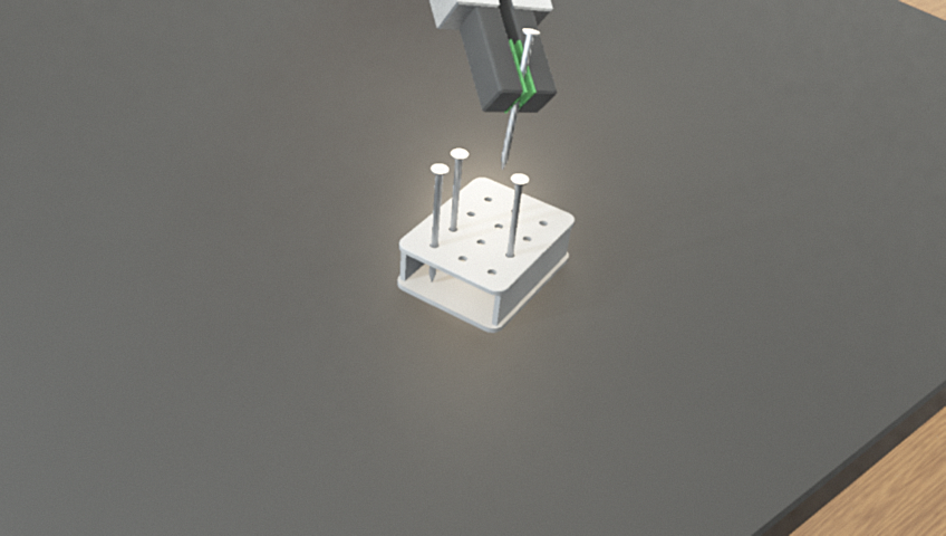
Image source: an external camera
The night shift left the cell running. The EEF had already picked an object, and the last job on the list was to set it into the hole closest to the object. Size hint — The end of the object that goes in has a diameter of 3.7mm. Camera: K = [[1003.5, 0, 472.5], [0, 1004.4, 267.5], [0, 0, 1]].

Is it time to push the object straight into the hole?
Not yet. Swing the object's tail end 5° left and 14° towards the camera, pivoting on its leading end. Shift the object 1.6 mm right and 2.4 mm towards the camera. Then push it straight in.
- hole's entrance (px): (498, 226)
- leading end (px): (502, 169)
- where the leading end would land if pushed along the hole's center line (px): (496, 223)
